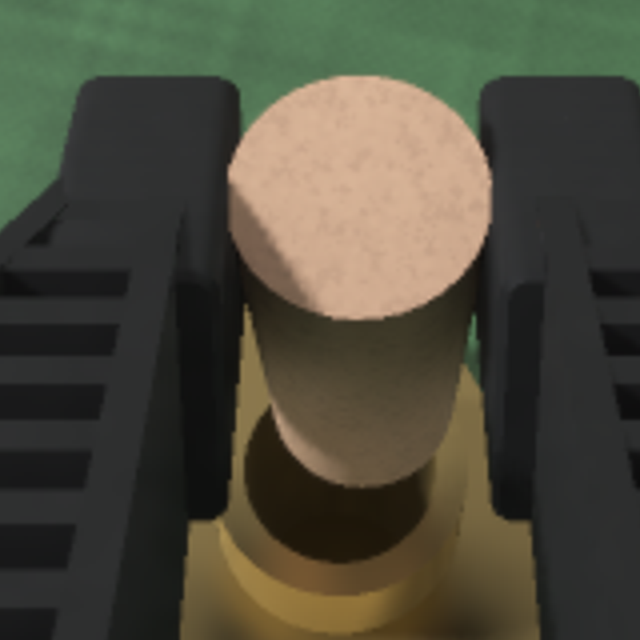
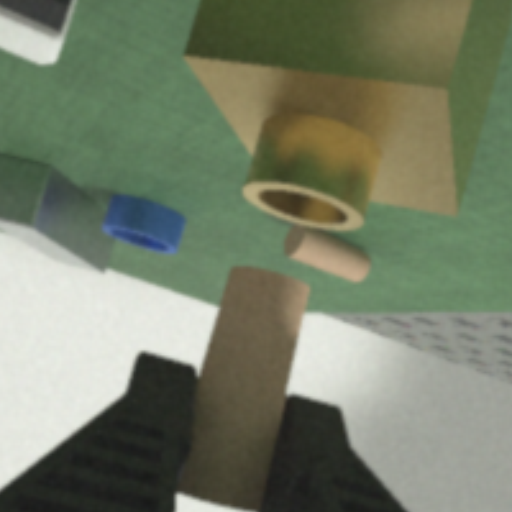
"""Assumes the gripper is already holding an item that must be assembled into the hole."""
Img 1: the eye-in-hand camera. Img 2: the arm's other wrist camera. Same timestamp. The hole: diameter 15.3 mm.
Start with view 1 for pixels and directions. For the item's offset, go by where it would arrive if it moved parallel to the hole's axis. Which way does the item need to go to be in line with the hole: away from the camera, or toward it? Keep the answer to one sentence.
It needs to go toward the camera.
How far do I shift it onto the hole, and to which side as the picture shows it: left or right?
1.7 mm to the left
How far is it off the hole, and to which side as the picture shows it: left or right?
1.7 mm to the right
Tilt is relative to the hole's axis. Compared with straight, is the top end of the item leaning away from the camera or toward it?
Toward
